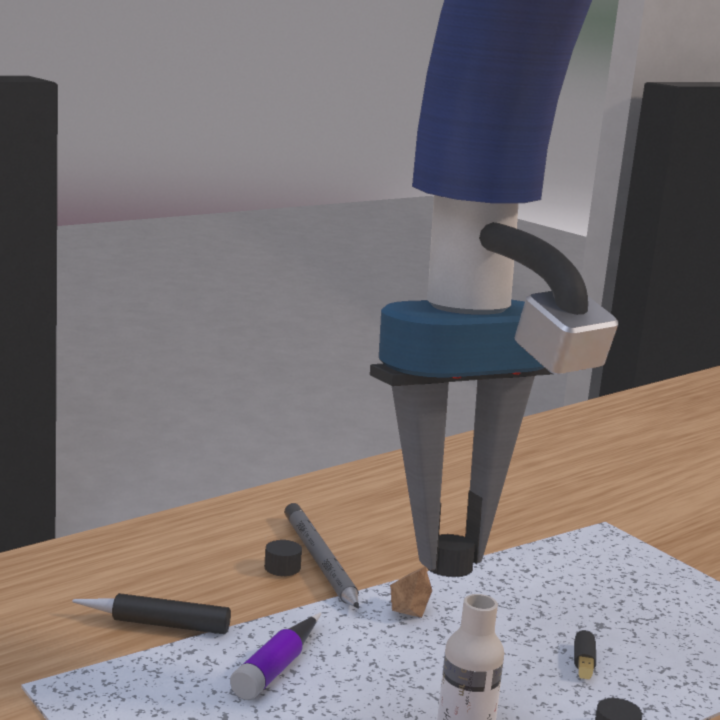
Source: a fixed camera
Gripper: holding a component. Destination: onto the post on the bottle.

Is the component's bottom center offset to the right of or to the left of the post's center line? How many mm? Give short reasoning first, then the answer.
Bottom at [449, 568], post at [480, 601]
Gap along the axis ≈ 2.7 mm
Pushed straight on, it lands at [449, 573]
Its miss has a component of 34.8 px to the left
Scale that way ≈ 1.98 px/mm
Offset = 34.8 / 1.98 = 17.6 mm
Final answer: 17.6 mm left

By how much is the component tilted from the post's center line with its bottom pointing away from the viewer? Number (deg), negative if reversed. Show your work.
If it were straight, the component would be seen about 63° from end-on
It's seen about 68° from end-on
Its rear end leans 68 - 63 = 5° away from the viewer, so its bottom points toward the viewer
Final answer: -5

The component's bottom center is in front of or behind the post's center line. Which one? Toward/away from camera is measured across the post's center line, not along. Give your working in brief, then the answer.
Bottom at [449, 568], post at [480, 601]
Gap along the axis ≈ 2.7 mm
Pushed straight on, it lands at [449, 573]
Its miss has a component of 24.3 px away from the viewer
Scale that way ≈ 0.92 px/mm
Offset = 24.3 / 0.92 = 26.4 mm
Final answer: behind

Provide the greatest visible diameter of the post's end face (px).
35

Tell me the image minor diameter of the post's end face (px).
16

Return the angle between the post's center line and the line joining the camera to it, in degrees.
62
